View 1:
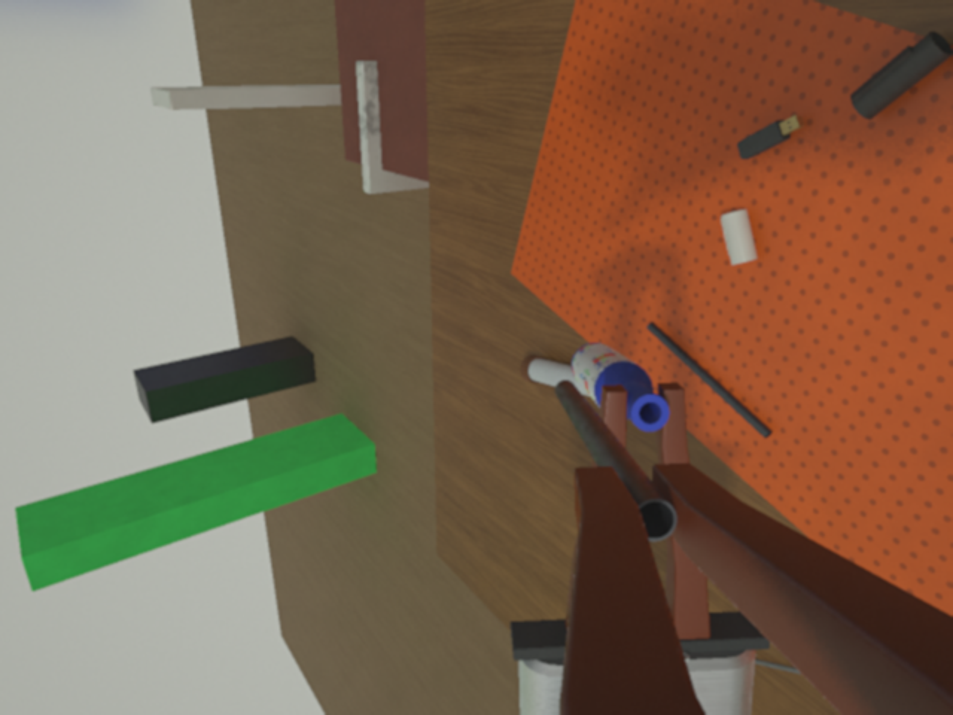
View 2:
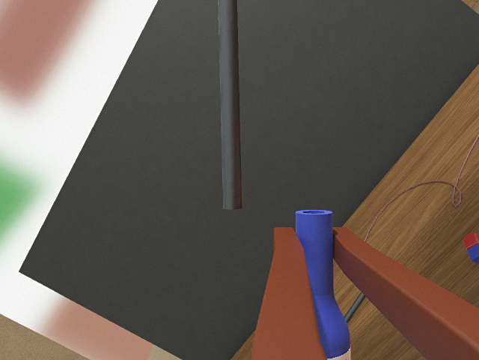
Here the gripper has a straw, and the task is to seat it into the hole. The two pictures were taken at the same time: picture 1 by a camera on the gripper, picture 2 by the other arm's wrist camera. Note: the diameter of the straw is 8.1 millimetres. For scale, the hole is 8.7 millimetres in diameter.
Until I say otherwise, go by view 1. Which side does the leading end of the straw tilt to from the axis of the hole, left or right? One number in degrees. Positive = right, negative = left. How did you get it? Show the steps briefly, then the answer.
Leading end at (565, 390)
50 mm back along its center line: (585, 419)
If it were straight, that would be at (585, 419)
The difference has a component of 0.0 px left
At about 3.25 px/mm, that's 0.0 / 3.25 = 0.0 mm
Its rear end leans asin(0.0 / 50) = 0° that way
Answer: 0

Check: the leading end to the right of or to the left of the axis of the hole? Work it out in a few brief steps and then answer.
Leading end at (565, 390), hole at (650, 413)
Gap along the axis ≈ 1.1 mm
Pushed straight in, it lands at (564, 389)
Its miss has a component of 86.0 px left
Scale that way ≈ 2.62 px/mm
Offset = 86.0 / 2.62 = 32.8 mm
Answer: Left

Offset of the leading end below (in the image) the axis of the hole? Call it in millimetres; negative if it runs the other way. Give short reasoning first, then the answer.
Leading end at (565, 390), hole at (650, 413)
Gap along the axis ≈ 1.1 mm
Pushed straight in, it lands at (564, 389)
Its miss has a component of 23.3 px toward the top of the picture
Scale that way ≈ 2.57 px/mm
Offset = 23.3 / 2.57 = 9.1 mm
Answer: -9.1

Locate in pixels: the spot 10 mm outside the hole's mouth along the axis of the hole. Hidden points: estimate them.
(656, 418)

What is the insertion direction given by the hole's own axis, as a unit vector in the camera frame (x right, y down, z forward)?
[0.01, -0.13, 0.99]

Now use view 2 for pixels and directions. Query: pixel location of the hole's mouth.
(313, 212)

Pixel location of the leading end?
(232, 208)

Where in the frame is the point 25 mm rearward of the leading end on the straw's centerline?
(231, 149)

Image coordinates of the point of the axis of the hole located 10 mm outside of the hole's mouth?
(313, 187)

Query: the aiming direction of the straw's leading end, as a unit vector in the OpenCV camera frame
[0.02, 1.00, 0.03]

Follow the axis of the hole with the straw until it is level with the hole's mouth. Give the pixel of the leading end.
(232, 210)

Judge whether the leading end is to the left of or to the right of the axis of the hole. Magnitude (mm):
33.3 mm left

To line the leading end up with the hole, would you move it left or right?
Right
